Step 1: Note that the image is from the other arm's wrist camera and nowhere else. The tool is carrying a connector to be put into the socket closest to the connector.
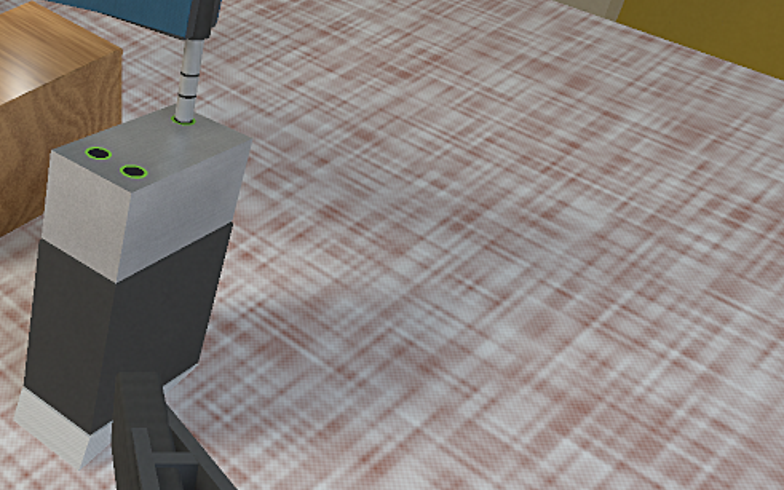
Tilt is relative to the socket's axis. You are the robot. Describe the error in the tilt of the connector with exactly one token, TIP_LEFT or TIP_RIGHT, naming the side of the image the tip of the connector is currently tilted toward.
TIP_RIGHT
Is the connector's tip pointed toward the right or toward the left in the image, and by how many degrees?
Toward the right, 3.1°
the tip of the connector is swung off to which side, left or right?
right
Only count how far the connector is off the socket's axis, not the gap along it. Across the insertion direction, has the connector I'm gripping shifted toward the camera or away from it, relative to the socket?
It has shifted toward the camera.
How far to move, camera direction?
4 mm away from the camera.
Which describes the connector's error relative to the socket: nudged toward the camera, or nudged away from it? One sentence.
It's nudged toward the camera.
